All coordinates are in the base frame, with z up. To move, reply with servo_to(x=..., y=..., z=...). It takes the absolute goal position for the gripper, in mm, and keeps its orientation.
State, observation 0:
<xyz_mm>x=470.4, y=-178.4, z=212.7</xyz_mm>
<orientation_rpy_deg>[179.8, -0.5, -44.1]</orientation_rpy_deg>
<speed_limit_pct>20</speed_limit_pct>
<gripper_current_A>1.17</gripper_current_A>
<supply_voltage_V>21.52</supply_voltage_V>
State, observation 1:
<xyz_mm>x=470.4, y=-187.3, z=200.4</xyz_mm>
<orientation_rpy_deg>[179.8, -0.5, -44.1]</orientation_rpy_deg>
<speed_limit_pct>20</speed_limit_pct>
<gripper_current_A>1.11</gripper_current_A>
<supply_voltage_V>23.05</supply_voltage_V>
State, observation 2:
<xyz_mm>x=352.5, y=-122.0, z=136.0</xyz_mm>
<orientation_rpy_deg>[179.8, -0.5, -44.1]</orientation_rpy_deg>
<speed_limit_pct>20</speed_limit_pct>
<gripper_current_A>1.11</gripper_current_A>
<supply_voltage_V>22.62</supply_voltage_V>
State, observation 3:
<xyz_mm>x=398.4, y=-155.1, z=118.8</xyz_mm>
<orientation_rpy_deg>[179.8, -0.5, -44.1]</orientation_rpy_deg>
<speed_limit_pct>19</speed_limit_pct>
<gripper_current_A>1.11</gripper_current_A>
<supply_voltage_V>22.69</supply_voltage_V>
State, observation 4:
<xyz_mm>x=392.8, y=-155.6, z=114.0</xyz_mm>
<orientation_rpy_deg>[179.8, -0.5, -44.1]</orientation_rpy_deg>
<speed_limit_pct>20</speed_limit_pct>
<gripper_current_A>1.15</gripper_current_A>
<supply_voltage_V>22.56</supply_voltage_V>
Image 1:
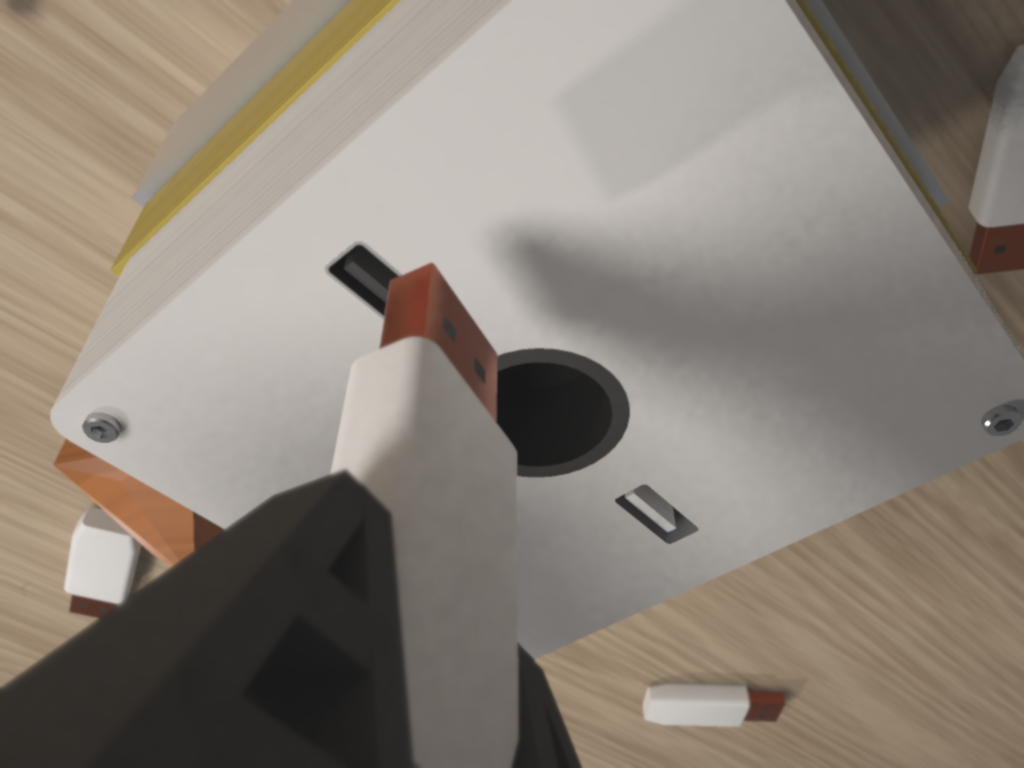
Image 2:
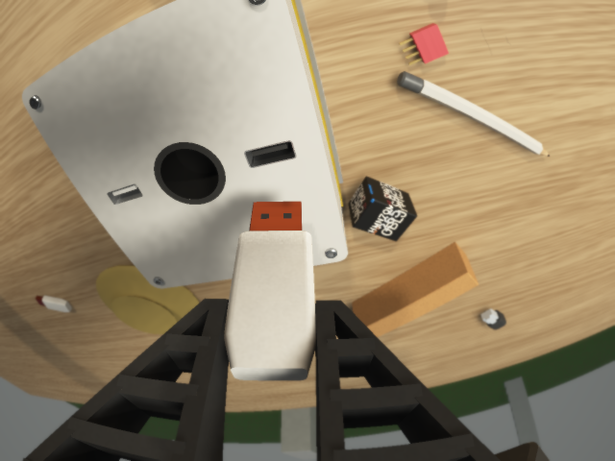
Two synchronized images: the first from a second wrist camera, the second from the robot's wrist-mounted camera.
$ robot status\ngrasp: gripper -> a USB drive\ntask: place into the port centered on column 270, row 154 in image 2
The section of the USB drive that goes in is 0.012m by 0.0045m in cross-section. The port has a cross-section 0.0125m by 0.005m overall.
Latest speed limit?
20%
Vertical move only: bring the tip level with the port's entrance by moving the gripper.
servo_to(x=392.8, y=-155.6, z=102.6)
